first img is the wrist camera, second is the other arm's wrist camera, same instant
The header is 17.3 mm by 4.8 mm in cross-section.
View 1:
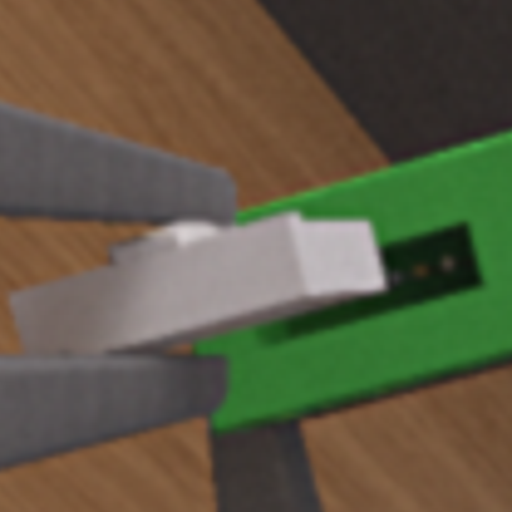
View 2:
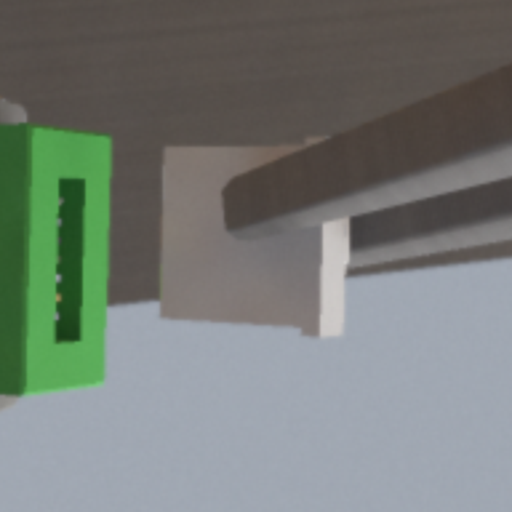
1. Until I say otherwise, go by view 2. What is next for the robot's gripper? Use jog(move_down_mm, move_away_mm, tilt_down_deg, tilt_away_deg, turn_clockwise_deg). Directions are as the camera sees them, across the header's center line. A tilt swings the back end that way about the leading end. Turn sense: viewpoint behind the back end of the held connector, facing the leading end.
jog(3.1, -0.7, 0, 1, 0)
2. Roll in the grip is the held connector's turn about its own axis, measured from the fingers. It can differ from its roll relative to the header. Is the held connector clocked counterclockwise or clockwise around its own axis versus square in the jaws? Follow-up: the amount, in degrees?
17.6° counterclockwise
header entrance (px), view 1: [362, 285]
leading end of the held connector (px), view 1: [260, 288]
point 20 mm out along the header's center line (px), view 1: [263, 287]
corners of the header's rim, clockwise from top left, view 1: [242, 284], [467, 220], [485, 286], [259, 349]
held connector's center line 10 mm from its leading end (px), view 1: [205, 291]
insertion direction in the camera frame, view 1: [0.25, -0.01, 0.97]
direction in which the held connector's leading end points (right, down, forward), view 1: [0.24, -0.02, 0.97]
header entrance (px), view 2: [70, 260]
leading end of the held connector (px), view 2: [171, 233]
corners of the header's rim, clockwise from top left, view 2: [58, 176], [85, 178], [81, 341], [54, 343]
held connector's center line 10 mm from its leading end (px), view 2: [259, 235]
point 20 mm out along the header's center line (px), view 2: [238, 266]
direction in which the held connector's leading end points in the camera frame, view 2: [-0.85, -0.02, 0.53]
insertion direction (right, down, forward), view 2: [-0.85, -0.02, 0.52]
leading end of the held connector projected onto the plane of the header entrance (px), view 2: [74, 230]
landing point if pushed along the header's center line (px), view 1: [319, 287]
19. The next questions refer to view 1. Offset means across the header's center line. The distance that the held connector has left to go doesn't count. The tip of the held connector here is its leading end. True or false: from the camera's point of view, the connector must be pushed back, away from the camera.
False
